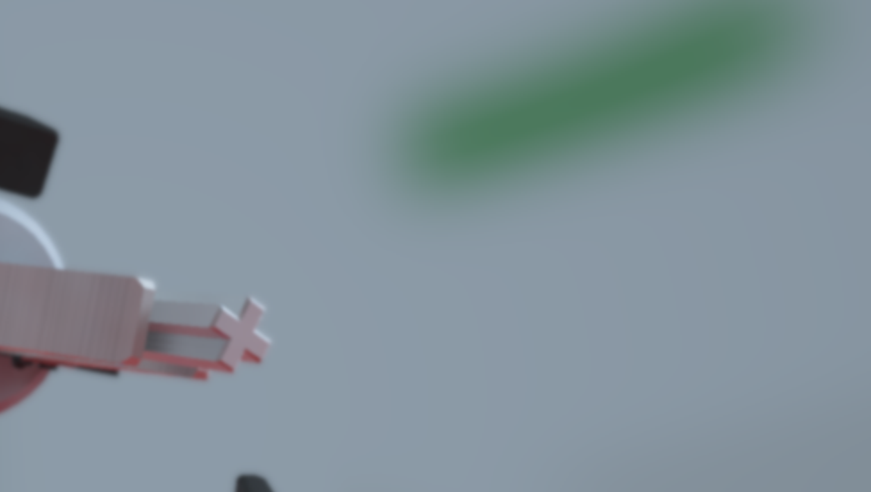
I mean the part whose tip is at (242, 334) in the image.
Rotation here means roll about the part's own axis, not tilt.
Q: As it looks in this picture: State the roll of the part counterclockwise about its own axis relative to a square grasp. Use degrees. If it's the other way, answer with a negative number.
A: -19

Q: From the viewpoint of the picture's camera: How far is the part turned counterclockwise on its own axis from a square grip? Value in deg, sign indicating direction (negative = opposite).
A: -19

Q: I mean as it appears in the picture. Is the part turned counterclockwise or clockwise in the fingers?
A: clockwise
